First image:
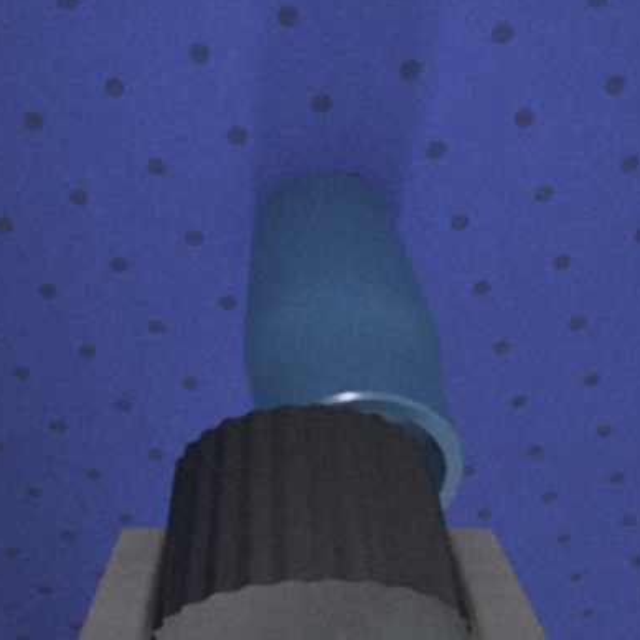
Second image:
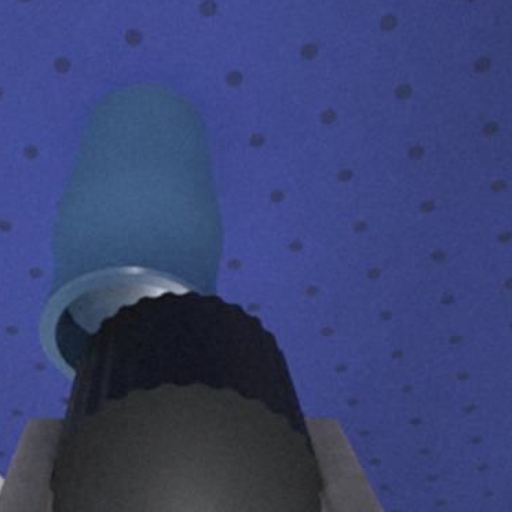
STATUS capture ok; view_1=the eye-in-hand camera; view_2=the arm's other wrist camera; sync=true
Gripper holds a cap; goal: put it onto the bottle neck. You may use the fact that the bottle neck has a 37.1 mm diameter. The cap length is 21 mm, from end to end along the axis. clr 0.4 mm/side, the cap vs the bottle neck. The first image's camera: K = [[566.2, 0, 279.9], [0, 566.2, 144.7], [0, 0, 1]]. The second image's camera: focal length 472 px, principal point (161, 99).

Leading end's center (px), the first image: (302, 479)
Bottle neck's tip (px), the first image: (359, 476)
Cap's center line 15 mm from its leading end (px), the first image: (308, 590)
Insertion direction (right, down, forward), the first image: [-0.01, -0.37, 0.93]
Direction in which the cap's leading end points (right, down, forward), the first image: [-0.02, -0.54, 0.84]
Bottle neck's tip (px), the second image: (130, 339)
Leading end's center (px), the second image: (181, 384)
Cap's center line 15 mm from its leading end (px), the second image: (184, 458)
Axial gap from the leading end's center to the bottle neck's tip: 5 mm
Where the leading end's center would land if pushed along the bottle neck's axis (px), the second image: (181, 360)
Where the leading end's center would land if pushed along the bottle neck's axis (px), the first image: (301, 452)
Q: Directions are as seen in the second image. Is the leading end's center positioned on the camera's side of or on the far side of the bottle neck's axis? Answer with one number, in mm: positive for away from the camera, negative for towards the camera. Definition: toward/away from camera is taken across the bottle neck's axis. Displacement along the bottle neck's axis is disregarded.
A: 6
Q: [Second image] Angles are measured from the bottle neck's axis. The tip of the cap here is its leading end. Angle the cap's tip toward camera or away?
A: toward
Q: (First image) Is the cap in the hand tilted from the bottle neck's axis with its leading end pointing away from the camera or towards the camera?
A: Towards
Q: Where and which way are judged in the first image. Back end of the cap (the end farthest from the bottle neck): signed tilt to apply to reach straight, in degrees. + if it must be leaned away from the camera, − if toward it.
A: -11°
